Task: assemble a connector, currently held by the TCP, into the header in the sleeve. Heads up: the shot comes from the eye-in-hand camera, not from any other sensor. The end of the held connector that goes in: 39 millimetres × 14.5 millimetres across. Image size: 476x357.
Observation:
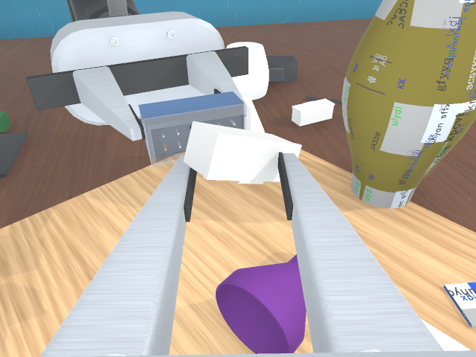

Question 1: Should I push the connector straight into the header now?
Not yet. Tilt the connector's tail end 19° left and 4° down in the image, pivoting on its leading end. Roll it 24° counterclockwise, as seen from its tail end. Shift the connector 7 mm left and 3 mm down in the image. Then slide it straight in.
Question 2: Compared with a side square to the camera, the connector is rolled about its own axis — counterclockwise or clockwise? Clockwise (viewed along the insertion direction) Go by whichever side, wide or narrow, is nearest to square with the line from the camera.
Counterclockwise
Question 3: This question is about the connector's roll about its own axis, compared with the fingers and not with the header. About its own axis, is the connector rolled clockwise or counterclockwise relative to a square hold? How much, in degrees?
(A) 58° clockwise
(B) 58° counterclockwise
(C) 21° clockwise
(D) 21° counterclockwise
C
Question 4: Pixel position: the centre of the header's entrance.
[201, 138]
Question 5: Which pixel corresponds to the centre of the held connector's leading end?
[230, 146]
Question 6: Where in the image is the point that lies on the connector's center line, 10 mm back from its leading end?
[247, 155]
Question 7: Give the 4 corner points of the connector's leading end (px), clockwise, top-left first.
[192, 120], [271, 133], [261, 167], [182, 162]
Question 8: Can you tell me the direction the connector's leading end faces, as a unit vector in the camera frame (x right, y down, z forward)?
[-0.62, -0.37, 0.69]
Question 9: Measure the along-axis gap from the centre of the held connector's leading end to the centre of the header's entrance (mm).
17
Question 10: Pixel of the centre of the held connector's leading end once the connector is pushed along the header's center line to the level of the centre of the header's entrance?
[218, 128]
